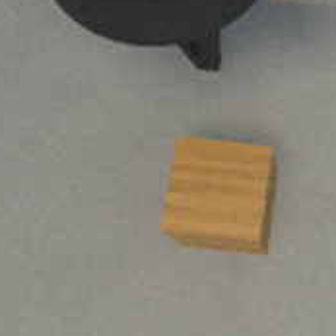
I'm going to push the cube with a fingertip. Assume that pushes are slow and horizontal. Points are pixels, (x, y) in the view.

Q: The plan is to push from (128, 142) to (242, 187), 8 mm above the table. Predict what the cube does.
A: It slides, and turns clockwise by about 40° (seen from above).
